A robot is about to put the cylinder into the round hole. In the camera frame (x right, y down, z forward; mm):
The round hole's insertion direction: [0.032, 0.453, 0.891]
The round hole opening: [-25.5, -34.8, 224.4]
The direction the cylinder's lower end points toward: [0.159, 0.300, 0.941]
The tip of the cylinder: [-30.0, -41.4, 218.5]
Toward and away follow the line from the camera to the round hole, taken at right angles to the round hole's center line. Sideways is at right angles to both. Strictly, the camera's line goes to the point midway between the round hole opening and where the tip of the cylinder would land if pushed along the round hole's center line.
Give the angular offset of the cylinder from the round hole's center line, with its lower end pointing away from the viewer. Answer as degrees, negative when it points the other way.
7

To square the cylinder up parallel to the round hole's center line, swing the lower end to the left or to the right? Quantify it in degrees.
9° left

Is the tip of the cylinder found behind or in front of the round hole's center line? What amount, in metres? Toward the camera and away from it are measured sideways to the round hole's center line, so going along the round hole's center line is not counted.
0.0041 m behind
